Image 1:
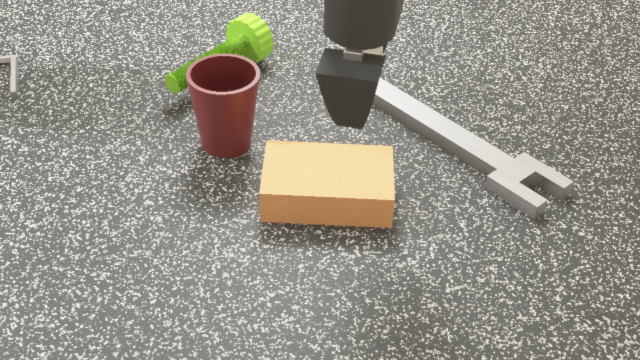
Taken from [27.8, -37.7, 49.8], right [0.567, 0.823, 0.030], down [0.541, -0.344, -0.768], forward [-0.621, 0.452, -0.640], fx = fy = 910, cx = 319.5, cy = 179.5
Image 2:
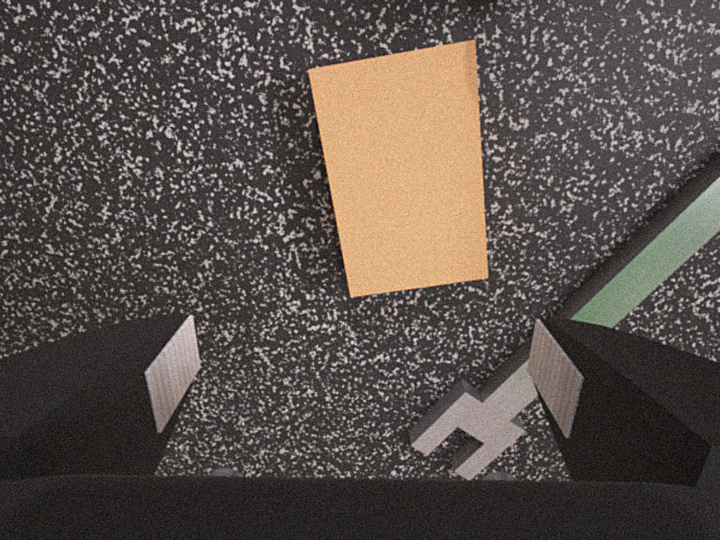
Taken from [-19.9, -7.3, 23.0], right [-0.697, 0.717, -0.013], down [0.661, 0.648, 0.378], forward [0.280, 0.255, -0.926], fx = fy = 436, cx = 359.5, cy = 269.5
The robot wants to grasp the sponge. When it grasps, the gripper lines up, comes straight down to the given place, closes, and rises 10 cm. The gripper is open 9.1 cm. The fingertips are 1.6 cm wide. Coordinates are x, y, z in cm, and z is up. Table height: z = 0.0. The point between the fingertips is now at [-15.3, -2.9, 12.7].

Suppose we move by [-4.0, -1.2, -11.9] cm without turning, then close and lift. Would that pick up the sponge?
Yes.
